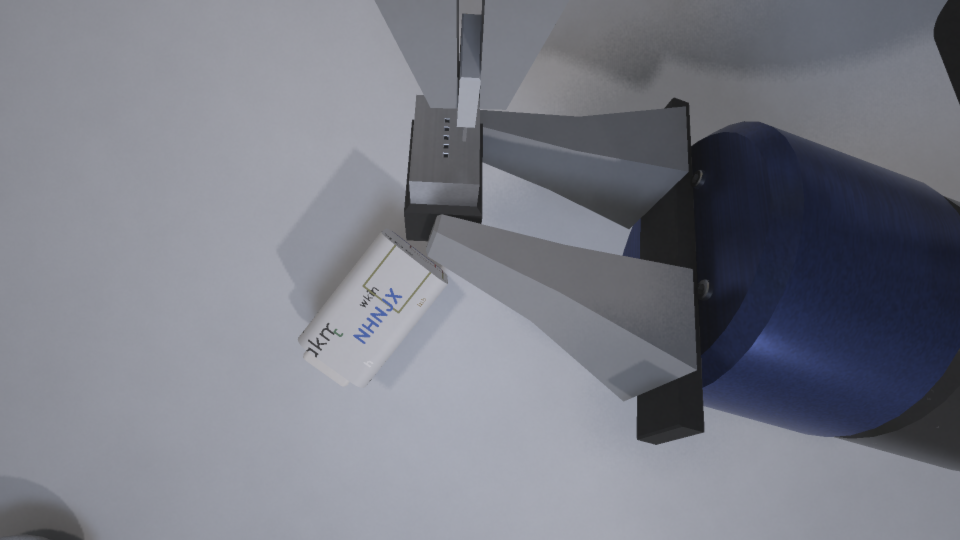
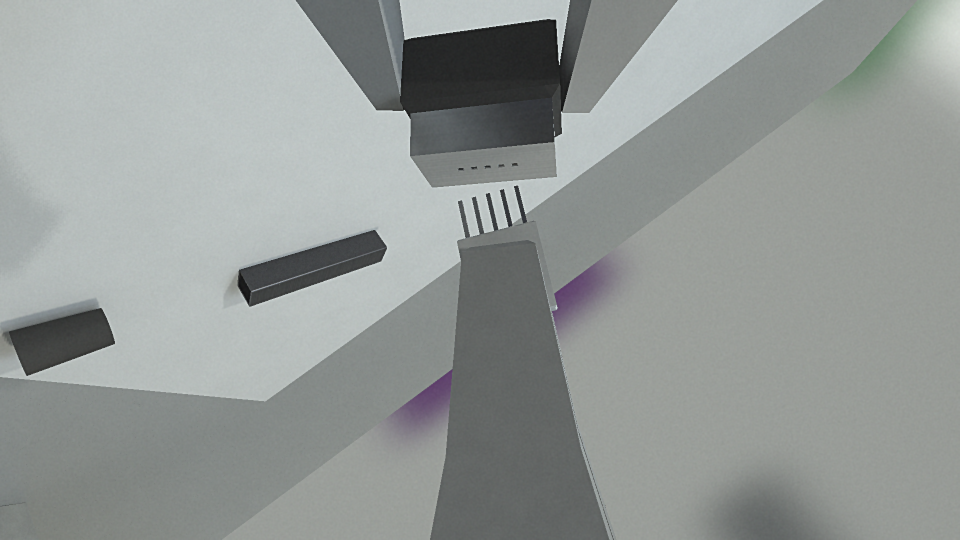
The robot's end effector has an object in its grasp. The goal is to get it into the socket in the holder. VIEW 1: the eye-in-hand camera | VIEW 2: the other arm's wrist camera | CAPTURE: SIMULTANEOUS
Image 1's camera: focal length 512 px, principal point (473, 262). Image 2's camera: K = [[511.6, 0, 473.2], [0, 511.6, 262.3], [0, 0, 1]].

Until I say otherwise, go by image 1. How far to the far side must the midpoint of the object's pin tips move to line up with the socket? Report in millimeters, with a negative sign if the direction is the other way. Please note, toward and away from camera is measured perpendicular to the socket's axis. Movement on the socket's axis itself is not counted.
+1

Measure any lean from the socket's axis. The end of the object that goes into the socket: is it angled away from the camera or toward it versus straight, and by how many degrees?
Away from the camera, 11°

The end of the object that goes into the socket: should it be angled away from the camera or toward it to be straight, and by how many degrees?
Toward the camera, 11°

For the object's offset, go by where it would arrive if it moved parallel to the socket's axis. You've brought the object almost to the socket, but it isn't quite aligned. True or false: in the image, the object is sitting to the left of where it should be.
False

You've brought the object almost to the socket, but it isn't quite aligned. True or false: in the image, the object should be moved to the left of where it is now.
True
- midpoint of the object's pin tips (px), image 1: (464, 118)
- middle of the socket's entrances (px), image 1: (446, 137)
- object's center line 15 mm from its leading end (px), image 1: (468, 73)
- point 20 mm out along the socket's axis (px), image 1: (448, 65)
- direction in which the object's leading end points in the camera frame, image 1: [-0.07, 0.29, 0.95]
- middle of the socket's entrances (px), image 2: (487, 167)
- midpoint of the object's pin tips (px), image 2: (488, 194)
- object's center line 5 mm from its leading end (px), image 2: (494, 220)
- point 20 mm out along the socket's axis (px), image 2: (489, 272)
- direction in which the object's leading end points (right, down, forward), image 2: [-0.20, -0.94, 0.26]
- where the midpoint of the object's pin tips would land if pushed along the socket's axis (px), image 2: (487, 158)
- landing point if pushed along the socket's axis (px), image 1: (463, 140)

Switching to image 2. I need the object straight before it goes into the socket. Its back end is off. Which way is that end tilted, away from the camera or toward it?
Toward the camera.

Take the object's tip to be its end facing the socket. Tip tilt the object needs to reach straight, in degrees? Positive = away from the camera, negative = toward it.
-2°
